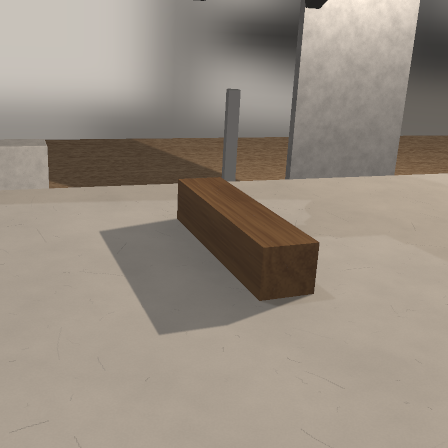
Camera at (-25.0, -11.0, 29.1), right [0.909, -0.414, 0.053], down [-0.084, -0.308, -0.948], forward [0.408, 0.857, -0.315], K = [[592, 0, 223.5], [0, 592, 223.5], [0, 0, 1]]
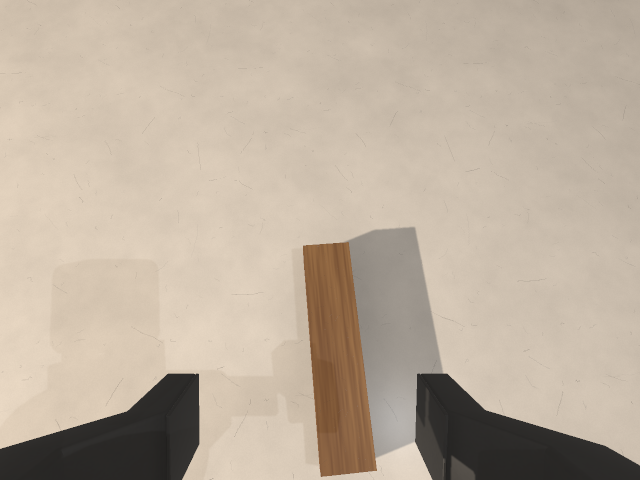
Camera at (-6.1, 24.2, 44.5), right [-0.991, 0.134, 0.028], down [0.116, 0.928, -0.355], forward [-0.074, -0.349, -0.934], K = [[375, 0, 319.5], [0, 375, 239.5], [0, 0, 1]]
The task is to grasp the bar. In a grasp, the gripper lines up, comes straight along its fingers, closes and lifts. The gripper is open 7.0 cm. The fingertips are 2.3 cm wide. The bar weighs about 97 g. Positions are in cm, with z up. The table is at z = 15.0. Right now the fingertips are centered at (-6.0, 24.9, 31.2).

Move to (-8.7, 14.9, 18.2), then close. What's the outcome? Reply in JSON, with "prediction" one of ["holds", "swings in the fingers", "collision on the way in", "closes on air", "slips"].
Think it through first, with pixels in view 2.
Open fingertips: (280, 245) and (373, 246)
Their height above the table: 3.2 cm
Way in: clear.
The fingers overlap it by 0.5 cm from their tips.
Width at the pads: 3.5 cm
Once gripped, the pads press on it about 10° from head-on.
Weight: about 97 g
Center of mass: (334, 348)
The pads can hold that.
Answer: {"prediction": "holds"}
